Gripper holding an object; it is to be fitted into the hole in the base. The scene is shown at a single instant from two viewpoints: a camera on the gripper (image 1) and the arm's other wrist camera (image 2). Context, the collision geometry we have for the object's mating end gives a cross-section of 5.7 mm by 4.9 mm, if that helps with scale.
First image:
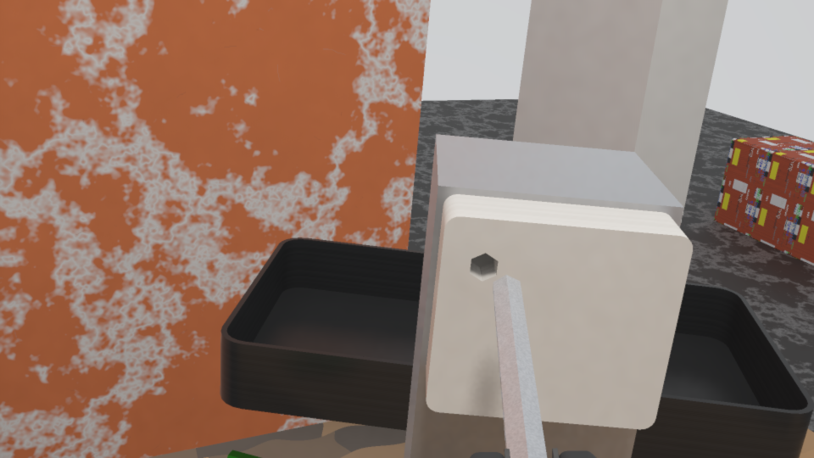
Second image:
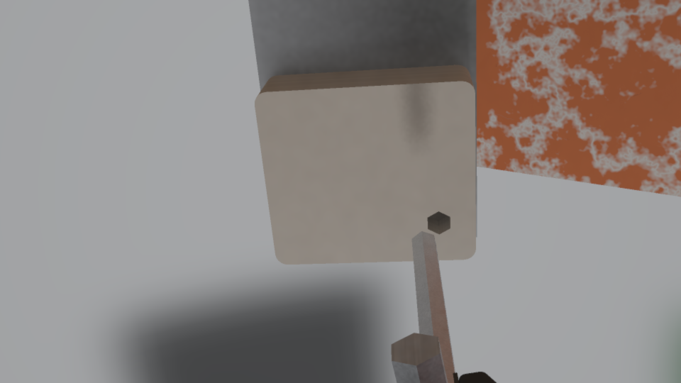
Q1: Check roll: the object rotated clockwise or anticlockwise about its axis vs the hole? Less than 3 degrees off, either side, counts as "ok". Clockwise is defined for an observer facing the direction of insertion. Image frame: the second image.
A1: anticlockwise
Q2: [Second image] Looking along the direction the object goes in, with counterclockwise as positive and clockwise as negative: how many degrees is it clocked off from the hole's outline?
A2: 8°
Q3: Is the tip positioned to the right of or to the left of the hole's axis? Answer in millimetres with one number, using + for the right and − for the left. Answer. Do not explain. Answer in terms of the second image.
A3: -3.6
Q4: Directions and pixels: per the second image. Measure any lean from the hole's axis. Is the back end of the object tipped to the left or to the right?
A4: right
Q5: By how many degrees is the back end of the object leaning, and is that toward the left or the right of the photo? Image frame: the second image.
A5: 2°, toward the right.
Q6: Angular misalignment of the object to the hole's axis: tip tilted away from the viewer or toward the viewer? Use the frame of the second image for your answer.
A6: away
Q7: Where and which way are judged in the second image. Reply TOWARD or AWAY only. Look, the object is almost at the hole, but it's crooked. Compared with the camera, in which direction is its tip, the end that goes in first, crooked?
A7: AWAY
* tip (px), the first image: [506, 287]
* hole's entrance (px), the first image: [483, 267]
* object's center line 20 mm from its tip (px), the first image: [513, 343]
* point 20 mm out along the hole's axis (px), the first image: [491, 313]
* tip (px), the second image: [423, 241]
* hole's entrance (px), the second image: [438, 223]
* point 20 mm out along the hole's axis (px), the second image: [442, 267]
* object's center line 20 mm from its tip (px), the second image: [429, 288]
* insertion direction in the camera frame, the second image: [0.08, -0.41, 0.91]
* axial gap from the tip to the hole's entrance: 8.8 mm
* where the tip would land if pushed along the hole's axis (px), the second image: [423, 223]
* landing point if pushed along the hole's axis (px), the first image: [502, 268]
